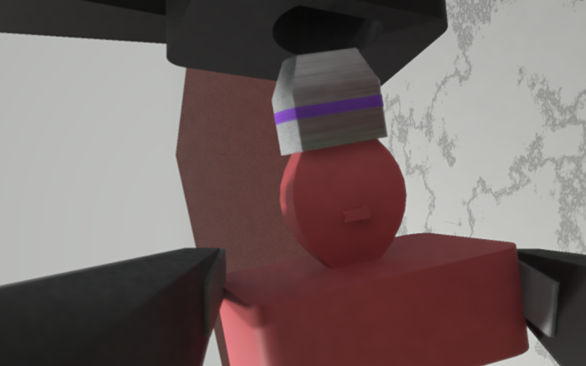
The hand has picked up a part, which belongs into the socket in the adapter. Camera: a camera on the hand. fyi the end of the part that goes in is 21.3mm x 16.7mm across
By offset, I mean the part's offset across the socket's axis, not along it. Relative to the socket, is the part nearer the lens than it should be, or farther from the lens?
Nearer
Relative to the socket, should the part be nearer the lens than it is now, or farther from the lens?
Farther
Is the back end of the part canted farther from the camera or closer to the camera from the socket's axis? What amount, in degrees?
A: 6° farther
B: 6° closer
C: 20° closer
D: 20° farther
D
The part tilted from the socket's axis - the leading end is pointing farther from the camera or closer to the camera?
closer
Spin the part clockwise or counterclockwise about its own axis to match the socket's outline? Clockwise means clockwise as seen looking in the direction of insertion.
clockwise
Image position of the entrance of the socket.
(327, 30)
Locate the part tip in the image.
(319, 56)
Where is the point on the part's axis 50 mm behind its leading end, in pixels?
(360, 304)
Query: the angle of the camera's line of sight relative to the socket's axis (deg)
60°
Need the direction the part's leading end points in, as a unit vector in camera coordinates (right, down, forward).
[-0.17, -0.98, -0.13]
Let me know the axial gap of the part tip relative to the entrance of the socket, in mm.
5.7 mm
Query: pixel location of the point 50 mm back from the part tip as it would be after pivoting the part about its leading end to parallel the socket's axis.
(334, 313)
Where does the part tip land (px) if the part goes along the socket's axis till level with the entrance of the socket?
(318, 29)
